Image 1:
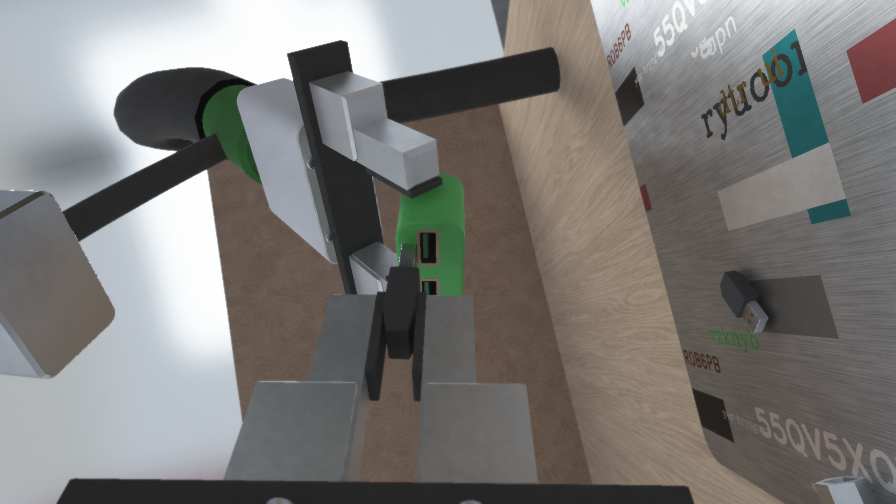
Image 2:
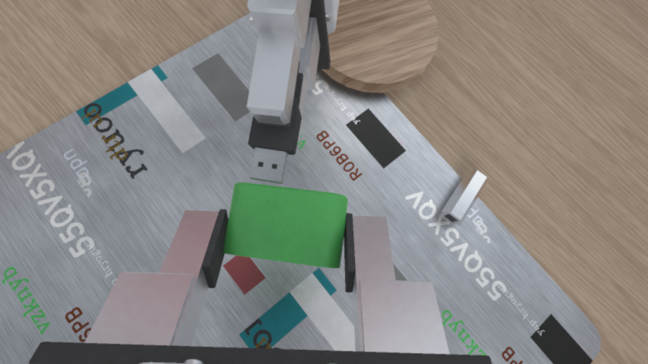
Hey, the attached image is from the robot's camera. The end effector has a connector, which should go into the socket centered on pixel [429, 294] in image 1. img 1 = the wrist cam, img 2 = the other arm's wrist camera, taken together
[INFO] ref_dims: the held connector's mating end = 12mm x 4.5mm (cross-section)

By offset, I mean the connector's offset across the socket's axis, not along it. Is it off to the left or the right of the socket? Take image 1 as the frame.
left
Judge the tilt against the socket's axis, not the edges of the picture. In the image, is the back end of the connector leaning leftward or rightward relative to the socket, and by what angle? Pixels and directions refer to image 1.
Leftward, 2°
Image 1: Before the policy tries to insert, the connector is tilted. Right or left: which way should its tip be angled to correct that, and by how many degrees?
Left, 2 degrees
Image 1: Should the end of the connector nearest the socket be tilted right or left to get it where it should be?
left
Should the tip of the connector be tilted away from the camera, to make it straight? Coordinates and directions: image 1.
Yes
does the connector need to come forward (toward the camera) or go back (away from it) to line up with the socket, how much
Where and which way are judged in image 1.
back, 17.1 mm
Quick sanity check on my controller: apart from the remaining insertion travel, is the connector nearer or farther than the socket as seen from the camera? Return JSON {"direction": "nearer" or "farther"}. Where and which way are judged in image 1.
{"direction": "nearer"}
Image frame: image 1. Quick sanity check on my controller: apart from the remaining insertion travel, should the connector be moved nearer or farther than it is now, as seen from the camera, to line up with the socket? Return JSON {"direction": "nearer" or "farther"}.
{"direction": "farther"}
